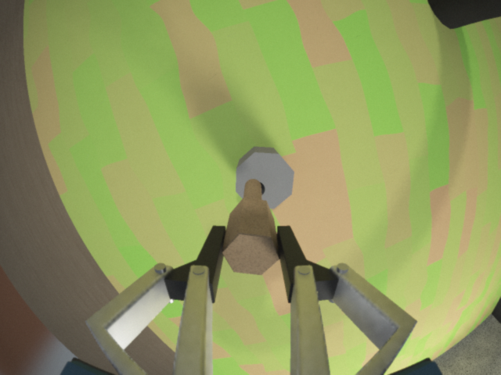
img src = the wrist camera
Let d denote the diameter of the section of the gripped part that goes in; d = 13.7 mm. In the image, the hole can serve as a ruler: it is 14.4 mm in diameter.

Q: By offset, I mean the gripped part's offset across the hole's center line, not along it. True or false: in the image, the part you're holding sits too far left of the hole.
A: True
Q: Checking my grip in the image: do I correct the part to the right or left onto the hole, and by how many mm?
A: Right, 3.4 mm
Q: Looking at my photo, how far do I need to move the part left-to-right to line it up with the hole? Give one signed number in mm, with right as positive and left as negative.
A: +3.4 mm
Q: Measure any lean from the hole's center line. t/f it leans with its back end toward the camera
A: false
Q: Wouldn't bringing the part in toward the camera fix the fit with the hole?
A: No
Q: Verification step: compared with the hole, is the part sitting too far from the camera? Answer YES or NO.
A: NO
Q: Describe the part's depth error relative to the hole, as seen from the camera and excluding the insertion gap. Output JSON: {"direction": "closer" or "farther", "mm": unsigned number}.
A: {"direction": "closer", "mm": 6.1}
